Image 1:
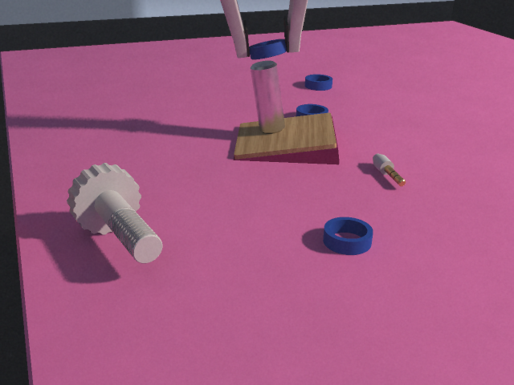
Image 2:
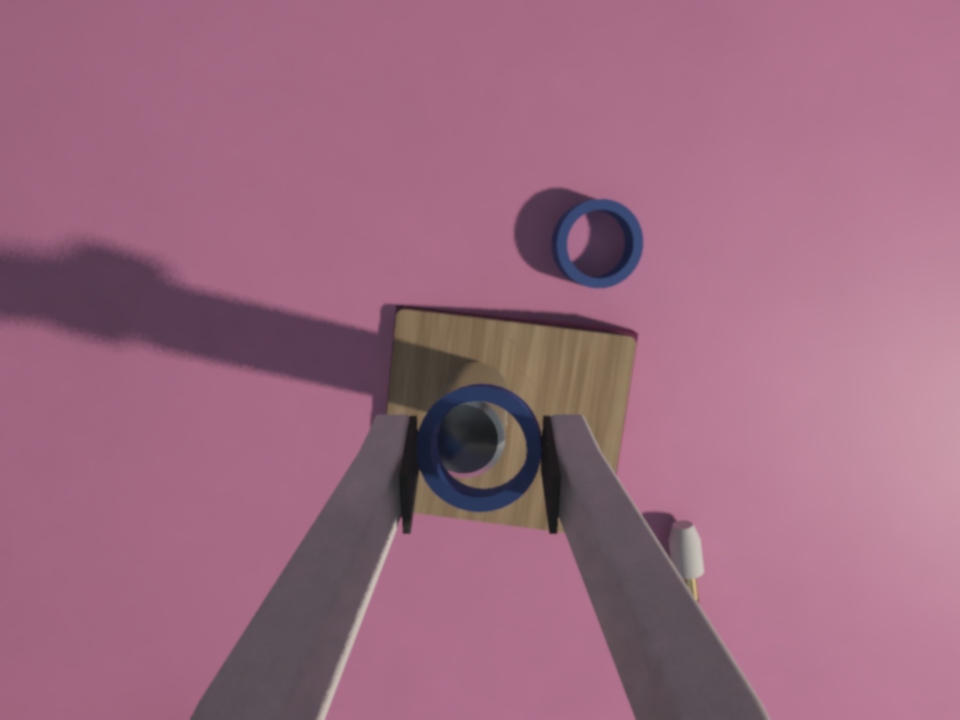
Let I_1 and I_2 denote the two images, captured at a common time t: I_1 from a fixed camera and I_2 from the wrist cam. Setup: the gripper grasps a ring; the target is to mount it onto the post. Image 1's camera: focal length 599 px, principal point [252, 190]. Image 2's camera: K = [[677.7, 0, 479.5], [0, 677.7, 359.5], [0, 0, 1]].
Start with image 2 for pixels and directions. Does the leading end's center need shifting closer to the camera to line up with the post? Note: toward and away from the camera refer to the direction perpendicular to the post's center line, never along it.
No

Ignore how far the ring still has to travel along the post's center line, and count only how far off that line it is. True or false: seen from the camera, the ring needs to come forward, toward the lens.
False

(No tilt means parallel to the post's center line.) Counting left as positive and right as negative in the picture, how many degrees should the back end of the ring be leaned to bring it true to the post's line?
-5°

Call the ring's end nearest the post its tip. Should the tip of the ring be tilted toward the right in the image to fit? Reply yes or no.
no

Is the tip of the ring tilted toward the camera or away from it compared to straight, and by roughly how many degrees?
Away from the camera, 6°

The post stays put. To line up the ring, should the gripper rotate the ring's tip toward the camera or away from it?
Rotate the tip 6° toward the camera.
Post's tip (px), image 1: [263, 63]
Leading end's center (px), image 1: [268, 55]
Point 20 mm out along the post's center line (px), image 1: [260, 42]
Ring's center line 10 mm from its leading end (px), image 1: [266, 44]
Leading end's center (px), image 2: [482, 443]
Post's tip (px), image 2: [462, 439]
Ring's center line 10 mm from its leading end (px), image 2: [478, 449]
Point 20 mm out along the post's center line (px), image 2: [456, 460]
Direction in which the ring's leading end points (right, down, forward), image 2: [0.12, -0.04, 0.99]
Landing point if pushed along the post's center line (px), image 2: [483, 436]
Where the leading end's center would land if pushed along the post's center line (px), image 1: [269, 62]
